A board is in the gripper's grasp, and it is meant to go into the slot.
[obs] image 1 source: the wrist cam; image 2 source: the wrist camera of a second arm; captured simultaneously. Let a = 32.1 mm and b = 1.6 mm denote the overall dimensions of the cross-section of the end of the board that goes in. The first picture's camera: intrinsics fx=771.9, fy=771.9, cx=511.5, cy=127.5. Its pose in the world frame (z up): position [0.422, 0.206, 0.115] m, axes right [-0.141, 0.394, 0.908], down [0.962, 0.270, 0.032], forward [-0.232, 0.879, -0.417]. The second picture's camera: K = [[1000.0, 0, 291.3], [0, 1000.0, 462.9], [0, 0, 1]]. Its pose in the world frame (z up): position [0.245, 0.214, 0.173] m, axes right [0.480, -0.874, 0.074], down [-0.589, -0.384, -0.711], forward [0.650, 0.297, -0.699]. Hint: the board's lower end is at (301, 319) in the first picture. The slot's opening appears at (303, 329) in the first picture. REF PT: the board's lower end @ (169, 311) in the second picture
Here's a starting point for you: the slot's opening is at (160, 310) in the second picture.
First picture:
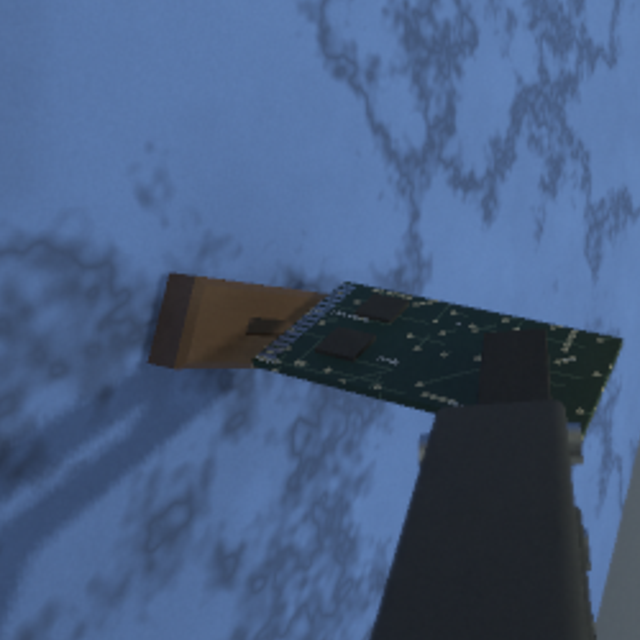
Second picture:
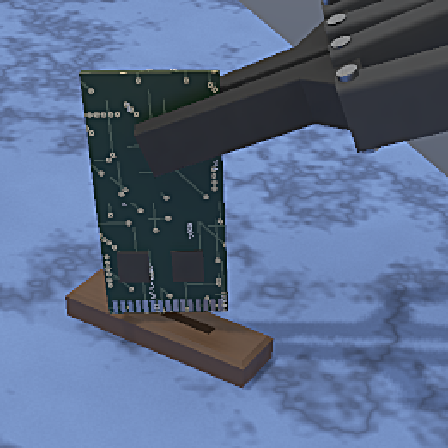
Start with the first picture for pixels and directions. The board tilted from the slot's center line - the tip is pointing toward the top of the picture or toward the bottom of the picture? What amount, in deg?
up, 3°
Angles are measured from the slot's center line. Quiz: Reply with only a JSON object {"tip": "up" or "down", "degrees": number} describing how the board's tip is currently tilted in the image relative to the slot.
{"tip": "up", "degrees": 3}
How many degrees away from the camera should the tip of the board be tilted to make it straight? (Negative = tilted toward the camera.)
6°
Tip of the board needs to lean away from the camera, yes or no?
Yes
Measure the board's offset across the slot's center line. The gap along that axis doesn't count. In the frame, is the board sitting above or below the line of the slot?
Above
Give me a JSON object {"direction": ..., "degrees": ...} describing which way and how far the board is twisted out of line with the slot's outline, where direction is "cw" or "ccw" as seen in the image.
{"direction": "ccw", "degrees": 31}
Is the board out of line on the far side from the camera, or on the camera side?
On the camera side, 4.6 mm.
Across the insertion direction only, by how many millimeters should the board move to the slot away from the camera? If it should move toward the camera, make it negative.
+4.6 mm
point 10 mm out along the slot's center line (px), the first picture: (341, 336)
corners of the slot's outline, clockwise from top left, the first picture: (249, 317), (351, 325), (348, 340), (245, 335)
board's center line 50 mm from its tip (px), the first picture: (531, 372)
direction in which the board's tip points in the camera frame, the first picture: [-0.94, -0.11, 0.33]
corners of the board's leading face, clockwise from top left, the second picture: (109, 311), (228, 308), (228, 311), (109, 314)
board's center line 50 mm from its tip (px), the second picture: (154, 128)
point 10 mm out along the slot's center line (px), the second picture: (159, 279)
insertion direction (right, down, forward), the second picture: [-0.07, 0.71, 0.70]
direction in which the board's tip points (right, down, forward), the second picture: [-0.01, 0.78, 0.63]
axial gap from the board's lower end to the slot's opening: 2.6 mm
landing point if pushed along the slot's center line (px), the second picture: (169, 319)
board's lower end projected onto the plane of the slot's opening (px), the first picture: (291, 318)
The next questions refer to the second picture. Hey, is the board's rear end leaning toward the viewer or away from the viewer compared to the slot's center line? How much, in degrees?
away, 6°
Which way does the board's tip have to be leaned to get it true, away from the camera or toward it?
Away
